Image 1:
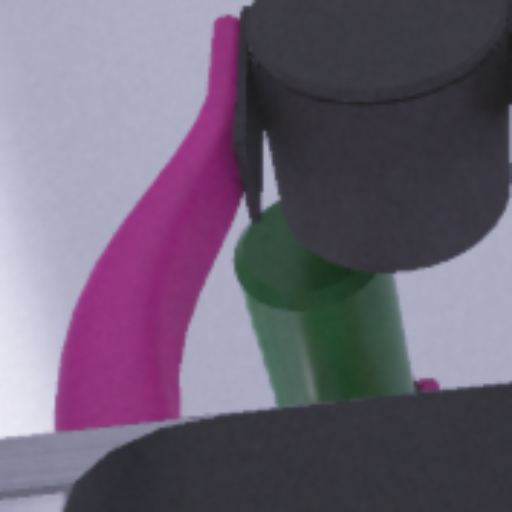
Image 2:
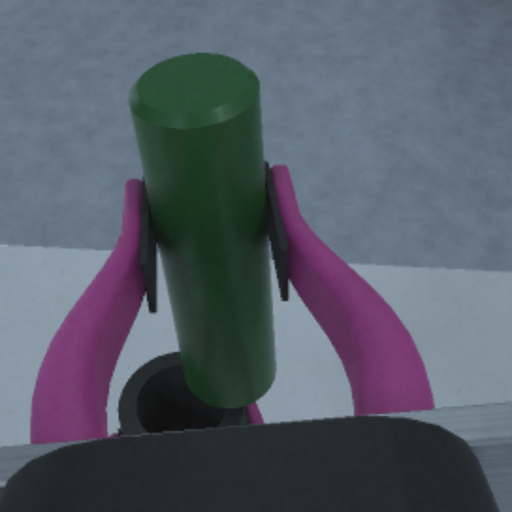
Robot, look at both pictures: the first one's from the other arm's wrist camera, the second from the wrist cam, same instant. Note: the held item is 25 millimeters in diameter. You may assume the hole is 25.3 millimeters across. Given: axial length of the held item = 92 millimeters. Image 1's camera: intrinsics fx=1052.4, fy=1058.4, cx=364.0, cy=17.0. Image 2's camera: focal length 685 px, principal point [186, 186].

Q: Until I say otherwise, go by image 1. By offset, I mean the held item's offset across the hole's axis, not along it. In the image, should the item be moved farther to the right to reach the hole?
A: Yes

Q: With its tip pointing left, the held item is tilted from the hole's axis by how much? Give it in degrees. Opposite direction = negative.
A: 2

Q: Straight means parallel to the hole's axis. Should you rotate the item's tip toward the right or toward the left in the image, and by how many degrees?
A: Toward the right, 2°
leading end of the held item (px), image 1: [308, 238]
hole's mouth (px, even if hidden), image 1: [394, 183]
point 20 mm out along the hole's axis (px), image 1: [404, 270]
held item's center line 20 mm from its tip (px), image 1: [327, 320]
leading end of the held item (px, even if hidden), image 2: [230, 371]
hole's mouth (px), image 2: [181, 402]
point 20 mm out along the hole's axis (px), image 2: [174, 358]
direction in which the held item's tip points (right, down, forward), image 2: [0.12, 0.76, 0.64]
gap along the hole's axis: 9.0 mm
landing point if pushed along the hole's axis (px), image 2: [232, 390]
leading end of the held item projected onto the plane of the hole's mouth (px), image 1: [300, 198]
